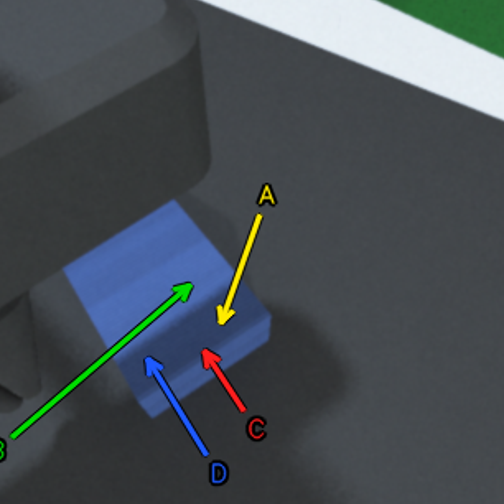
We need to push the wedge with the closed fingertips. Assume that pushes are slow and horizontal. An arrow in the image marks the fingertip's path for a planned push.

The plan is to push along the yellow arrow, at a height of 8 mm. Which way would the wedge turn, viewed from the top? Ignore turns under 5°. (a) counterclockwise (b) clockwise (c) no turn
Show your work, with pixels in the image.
The push goes from [259, 216] to [221, 322].
In the image, it goes mostly down.
The center of mass is at [166, 303].
The push's line passes right of the center of mass.
Pushing down, right of the center of mass, turns it clockwise.
Answer: b
